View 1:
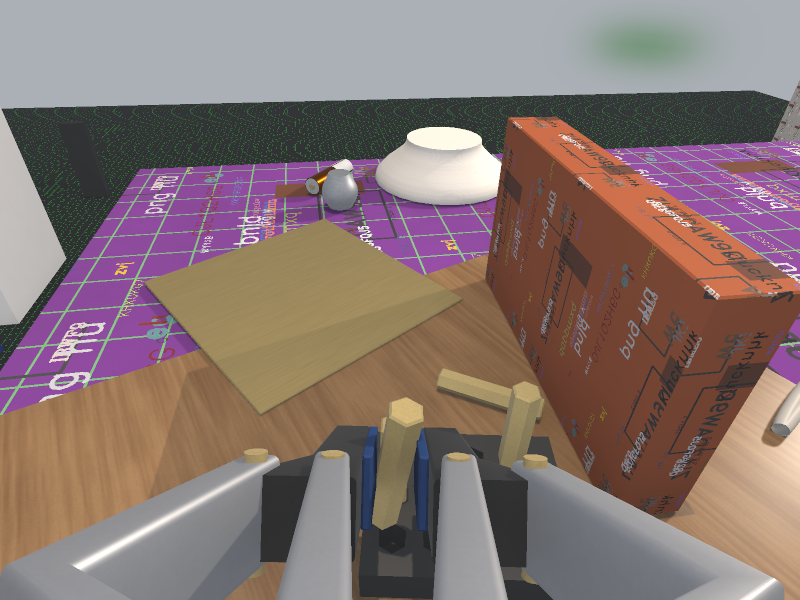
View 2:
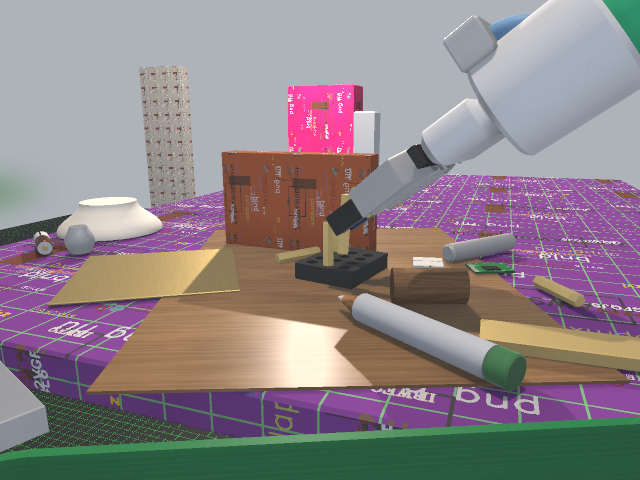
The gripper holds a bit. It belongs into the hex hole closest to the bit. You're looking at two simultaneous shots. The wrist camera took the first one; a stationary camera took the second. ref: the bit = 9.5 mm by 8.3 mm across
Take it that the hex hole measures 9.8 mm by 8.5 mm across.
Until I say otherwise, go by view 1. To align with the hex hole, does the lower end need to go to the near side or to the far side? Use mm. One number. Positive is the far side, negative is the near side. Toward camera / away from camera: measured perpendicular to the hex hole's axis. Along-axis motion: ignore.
-0.4
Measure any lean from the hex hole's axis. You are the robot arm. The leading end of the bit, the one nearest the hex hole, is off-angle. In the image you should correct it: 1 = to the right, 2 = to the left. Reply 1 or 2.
1
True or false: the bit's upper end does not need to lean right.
true
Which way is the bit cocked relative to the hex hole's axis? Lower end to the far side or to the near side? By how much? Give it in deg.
0 deg
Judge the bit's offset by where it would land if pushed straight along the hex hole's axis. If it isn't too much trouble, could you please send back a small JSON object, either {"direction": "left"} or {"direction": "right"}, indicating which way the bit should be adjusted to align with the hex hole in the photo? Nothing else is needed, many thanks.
{"direction": "right"}
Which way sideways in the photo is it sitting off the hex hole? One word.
left
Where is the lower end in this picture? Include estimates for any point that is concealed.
(382, 515)
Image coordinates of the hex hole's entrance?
(392, 537)
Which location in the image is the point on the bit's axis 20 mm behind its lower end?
(391, 474)
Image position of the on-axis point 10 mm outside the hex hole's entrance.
(392, 519)
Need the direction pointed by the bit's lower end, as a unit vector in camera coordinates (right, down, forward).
[-0.15, 0.80, 0.58]
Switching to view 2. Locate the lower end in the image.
(342, 253)
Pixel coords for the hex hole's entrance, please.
(344, 267)
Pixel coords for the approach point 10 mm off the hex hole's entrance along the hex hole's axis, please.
(344, 255)
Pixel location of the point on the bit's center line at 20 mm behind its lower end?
(344, 228)
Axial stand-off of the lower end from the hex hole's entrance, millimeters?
11.7 mm
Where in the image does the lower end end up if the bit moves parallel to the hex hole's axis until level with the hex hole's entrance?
(342, 268)
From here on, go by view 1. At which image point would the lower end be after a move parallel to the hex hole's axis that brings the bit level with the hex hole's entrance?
(382, 536)
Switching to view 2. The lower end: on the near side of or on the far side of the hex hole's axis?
near side
